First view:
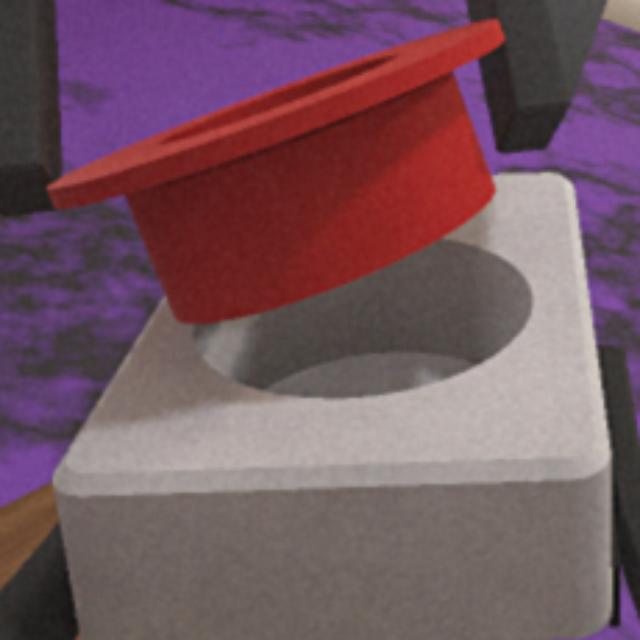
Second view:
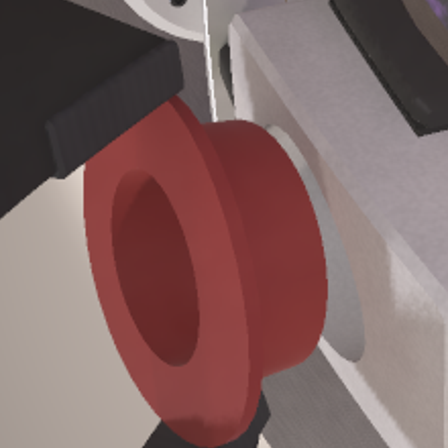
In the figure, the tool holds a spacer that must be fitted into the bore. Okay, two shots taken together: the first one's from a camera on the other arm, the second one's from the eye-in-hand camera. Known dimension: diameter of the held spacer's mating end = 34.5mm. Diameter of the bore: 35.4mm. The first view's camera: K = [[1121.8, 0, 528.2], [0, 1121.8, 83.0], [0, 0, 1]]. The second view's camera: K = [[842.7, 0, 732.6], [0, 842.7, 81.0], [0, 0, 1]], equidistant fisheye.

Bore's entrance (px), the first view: [366, 305]
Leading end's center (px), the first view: [338, 246]
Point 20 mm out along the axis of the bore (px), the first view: [352, 126]
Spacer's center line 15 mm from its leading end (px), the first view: [285, 109]
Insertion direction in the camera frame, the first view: [0.03, 0.96, 0.29]
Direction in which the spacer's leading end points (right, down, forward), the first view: [0.33, 0.93, 0.12]
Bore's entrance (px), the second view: [305, 245]
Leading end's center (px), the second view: [252, 245]
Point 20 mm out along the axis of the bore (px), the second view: [177, 293]
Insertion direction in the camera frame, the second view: [0.65, -0.24, 0.72]
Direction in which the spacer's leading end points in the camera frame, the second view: [0.42, -0.06, 0.91]
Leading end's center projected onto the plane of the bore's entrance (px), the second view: [300, 228]
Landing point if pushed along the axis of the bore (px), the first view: [344, 312]
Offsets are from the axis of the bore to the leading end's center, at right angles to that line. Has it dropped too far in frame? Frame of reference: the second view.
No
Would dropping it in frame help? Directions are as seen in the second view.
Yes
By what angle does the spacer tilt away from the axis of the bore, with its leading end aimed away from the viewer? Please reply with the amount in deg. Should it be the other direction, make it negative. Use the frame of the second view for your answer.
19.6
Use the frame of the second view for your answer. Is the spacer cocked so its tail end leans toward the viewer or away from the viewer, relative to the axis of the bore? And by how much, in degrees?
Toward, 19.6°
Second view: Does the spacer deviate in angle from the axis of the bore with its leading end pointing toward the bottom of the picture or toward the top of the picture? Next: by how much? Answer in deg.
Down, 5.4°
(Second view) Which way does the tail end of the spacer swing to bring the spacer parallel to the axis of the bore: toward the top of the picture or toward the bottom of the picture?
Down
